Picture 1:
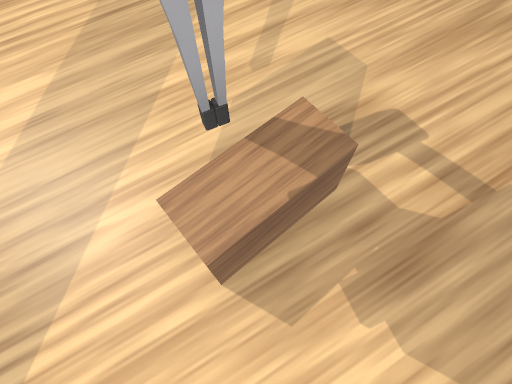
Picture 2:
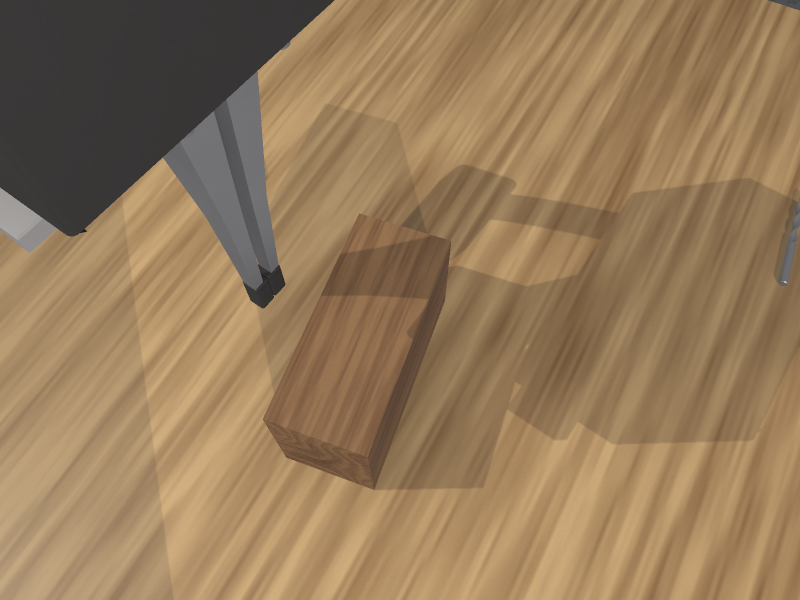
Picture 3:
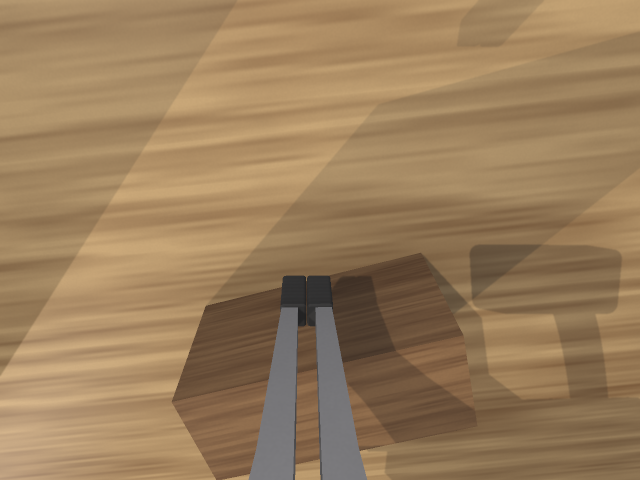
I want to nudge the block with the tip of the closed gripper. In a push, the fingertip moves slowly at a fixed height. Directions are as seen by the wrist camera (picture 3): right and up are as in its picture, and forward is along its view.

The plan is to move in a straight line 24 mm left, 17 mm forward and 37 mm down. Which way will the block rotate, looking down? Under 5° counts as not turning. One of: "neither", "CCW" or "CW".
CCW

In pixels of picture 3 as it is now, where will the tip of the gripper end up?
(238, 386)

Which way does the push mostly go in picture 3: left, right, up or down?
down

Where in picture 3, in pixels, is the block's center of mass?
(325, 359)
